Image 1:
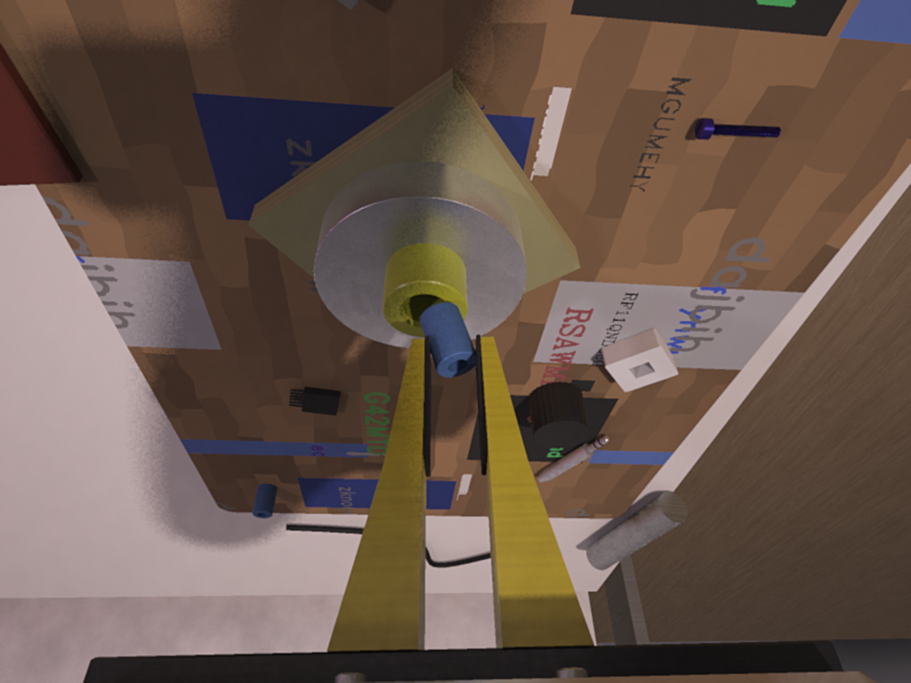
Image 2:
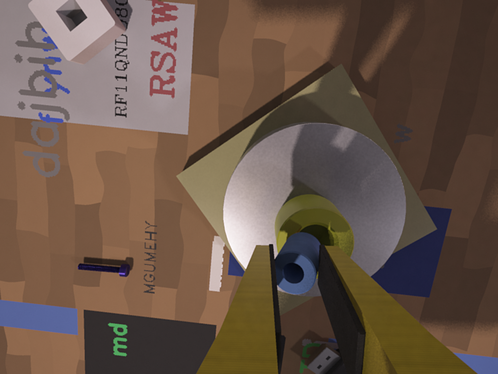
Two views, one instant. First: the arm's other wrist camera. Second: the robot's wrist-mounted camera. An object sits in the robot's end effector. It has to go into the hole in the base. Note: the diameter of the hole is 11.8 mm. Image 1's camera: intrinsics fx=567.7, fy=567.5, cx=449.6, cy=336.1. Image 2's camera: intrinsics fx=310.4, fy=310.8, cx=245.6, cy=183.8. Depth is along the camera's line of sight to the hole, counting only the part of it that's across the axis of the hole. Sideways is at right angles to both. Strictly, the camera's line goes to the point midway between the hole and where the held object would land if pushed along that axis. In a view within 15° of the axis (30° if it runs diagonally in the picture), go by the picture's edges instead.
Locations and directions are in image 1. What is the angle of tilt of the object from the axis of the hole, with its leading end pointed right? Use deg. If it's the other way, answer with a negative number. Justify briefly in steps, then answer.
Leading end at (439, 316)
10 mm back along its center line: (450, 345)
If it were straight, that would be at (439, 344)
The difference has a component of 10.5 px right
At about 3.8 px/mm, that's 10.5 / 3.8 = 2.8 mm
Its tail end leans asin(2.8 / 10) = 16° that way, so its leading end points left
Answer: -16

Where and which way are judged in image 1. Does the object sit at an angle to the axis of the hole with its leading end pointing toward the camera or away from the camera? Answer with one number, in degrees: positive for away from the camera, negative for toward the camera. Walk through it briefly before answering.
Leading end at (439, 316)
10 mm back along its center line: (450, 345)
If it were straight, that would be at (439, 344)
The difference has a component of 1.5 px away from the camera
At about 2.37 px/mm, that's 1.5 / 2.37 = 0.6 mm
Its tail end leans asin(0.6 / 10) = 3° that way, so its leading end points toward the camera
Answer: -3
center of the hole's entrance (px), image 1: (425, 311)
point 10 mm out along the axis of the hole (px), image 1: (424, 339)
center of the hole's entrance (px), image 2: (315, 244)
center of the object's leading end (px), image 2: (302, 250)
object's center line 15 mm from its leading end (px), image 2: (294, 270)
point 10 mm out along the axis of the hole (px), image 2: (321, 259)
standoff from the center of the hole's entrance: 2.7 mm
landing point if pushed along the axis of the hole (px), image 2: (301, 246)
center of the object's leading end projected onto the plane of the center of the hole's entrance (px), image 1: (439, 308)

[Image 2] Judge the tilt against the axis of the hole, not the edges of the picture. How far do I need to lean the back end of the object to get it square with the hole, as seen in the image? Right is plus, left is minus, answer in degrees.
13°
